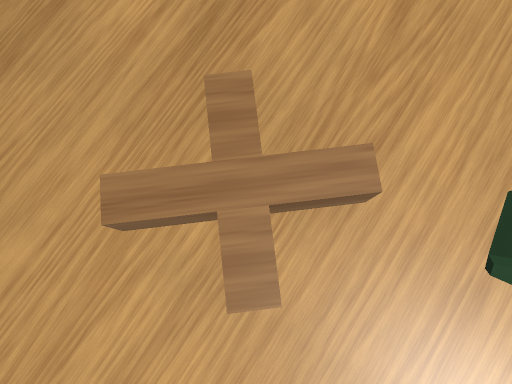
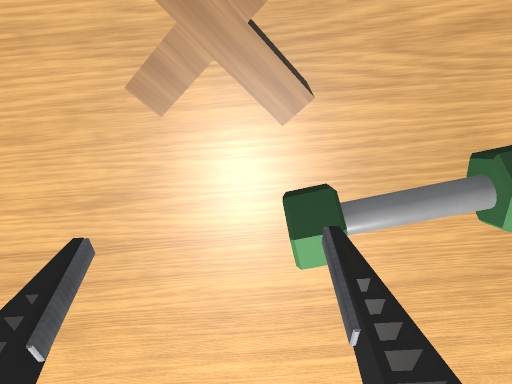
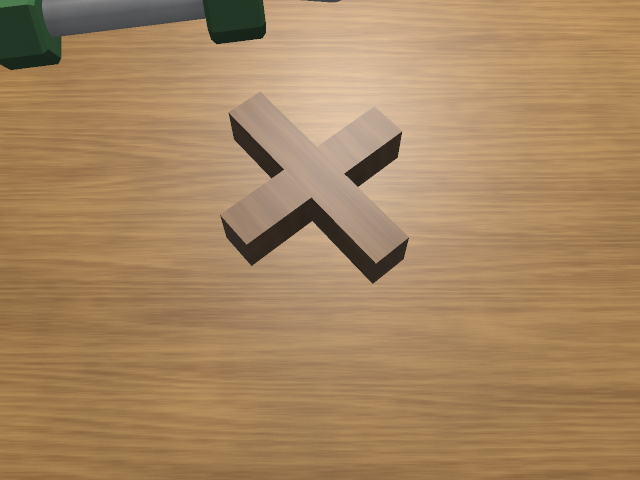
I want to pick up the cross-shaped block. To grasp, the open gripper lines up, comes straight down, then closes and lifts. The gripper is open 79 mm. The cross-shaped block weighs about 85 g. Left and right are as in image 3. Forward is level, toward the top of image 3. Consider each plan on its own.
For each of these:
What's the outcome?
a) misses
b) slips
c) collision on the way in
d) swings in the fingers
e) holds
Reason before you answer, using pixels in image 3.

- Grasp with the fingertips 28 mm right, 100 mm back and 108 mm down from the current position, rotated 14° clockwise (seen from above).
Open fingertips: (300, 241) and (440, 278)
Their height above the table: 13 mm
Way in: clear.
The fingers overlap it by 14 mm from their tips.
They meet a corner or a slope.
That's too steep for friction to hold.
Answer: b

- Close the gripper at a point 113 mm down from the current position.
Open fingertips: (255, 116) and (382, 119)
Their height above the table: 8 mm
Way in: a finger hits the cross-shaped block at (249, 101).
Answer: c
